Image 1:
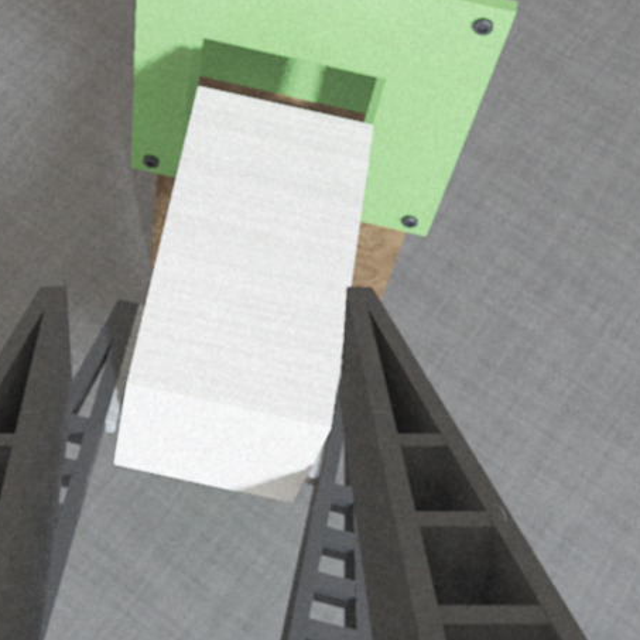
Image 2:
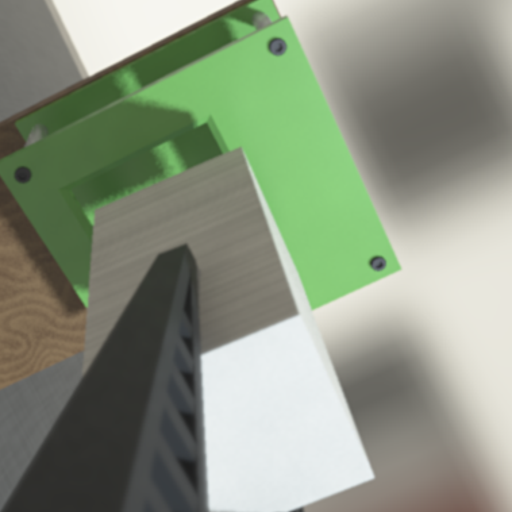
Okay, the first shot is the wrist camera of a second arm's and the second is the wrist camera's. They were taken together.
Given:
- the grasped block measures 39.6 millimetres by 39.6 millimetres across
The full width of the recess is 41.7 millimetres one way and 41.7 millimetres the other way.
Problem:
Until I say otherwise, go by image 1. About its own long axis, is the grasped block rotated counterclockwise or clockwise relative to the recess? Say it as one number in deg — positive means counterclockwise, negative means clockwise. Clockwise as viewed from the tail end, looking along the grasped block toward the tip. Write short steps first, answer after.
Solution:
Across its tip, its midline runs from (188, 140) to (353, 177)
Matched to the recess, that would run from (188, 143) to (354, 174)
So it's rolled about 3° clockwise
=> -3
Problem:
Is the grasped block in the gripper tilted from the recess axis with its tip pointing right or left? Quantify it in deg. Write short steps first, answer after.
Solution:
Tip at (271, 158)
50 mm back along its center line: (235, 342)
If it were straight, that would be at (224, 340)
The difference has a component of 11.7 px right
At about 4.68 px/mm, that's 11.7 / 4.68 = 2.5 mm
Its tail end leans asin(2.5 / 50) = 3° that way, so its tip points left
=> Left, 3 degrees
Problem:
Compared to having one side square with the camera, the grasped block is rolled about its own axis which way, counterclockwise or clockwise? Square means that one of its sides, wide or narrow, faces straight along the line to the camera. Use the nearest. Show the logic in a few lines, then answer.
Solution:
Across its tip, its midline runs from (188, 140) to (353, 177)
Square to the camera, that would run from (188, 143) to (354, 174)
So it's rolled about 3° clockwise
=> Clockwise
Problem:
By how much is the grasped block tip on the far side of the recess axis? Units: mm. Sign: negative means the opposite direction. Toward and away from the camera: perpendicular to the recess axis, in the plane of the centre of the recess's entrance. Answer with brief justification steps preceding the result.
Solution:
Image 1: tip at (271, 158), recess at (277, 118)
Image 2: tip at (199, 242), recess at (173, 221)
Let g be the gap along the axis, d the offset away from image 1's camera, and s the offset to the right in image 1
s ≈ 0.9 mm
In image 1 it looks 9.4 mm out along the axis: 0.78 g + 0.63 d = 9.4
In image 2 it looks 6.4 mm across the axis (right is positive): -0.93 d + 0.37 s = 6.4
Solving: g = 17.3 mm, d = -6.5 mm
=> -6.5
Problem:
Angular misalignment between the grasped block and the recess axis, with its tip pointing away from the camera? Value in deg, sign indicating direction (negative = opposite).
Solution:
0
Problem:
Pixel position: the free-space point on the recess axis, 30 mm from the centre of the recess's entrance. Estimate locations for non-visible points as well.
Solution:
(252, 216)
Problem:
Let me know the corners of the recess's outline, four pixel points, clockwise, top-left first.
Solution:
(200, 42), (376, 82), (346, 186), (190, 150)
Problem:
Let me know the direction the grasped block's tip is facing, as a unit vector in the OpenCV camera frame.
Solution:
[0.18, -0.84, 0.52]
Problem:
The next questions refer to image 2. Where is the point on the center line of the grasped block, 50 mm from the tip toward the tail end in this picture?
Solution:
(219, 358)
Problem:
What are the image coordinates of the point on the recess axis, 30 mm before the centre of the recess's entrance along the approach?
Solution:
(176, 272)
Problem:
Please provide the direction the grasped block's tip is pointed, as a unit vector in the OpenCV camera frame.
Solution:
[-0.10, -0.43, 0.90]
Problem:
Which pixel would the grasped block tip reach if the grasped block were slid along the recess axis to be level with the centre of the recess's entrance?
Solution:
(196, 214)
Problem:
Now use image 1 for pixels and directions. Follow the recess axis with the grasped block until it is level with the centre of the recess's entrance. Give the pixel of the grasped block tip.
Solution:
(285, 102)
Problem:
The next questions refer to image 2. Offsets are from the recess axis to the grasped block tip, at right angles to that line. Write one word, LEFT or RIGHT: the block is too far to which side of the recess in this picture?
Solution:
RIGHT
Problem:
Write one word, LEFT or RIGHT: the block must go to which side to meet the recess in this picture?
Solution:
LEFT
